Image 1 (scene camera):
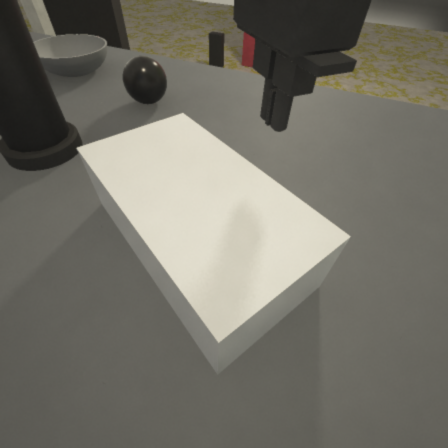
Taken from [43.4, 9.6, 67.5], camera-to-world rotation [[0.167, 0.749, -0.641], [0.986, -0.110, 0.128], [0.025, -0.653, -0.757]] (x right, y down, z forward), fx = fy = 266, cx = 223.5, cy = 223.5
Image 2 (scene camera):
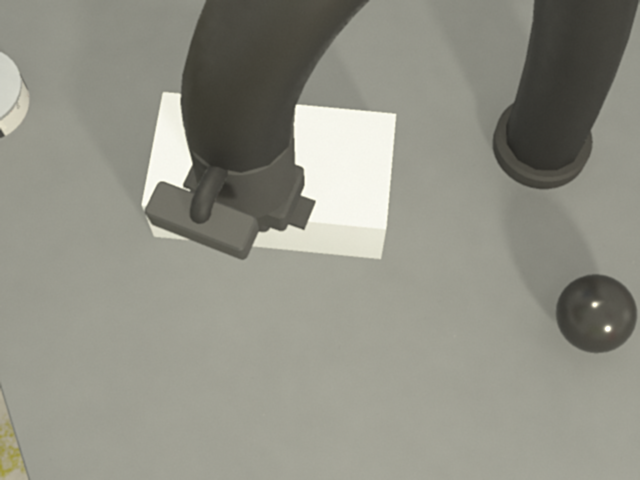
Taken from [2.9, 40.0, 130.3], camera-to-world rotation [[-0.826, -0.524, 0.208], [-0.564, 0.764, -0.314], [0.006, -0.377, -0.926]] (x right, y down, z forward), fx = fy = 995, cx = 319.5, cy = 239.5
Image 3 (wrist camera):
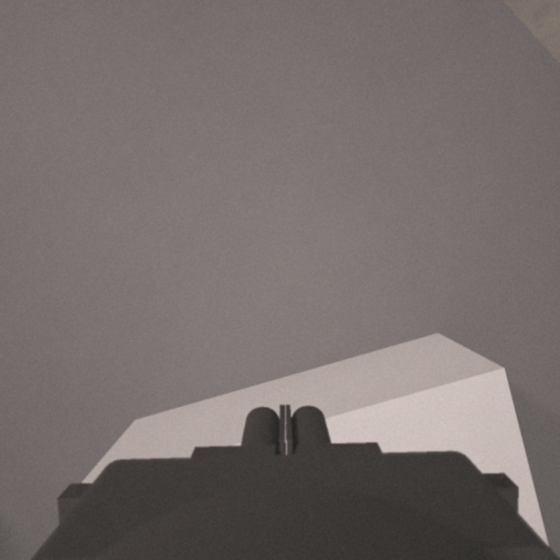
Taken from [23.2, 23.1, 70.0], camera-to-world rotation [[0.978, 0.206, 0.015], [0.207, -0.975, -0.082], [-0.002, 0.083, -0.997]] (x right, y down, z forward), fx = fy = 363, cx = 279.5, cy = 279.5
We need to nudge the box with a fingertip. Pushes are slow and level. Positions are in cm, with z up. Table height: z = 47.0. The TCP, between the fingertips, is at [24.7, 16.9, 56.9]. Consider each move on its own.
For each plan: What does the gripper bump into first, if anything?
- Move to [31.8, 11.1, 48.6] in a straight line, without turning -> The box
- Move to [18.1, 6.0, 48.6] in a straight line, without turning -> The box
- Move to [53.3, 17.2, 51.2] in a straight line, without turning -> Nothing
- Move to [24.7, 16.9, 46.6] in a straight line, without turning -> The box
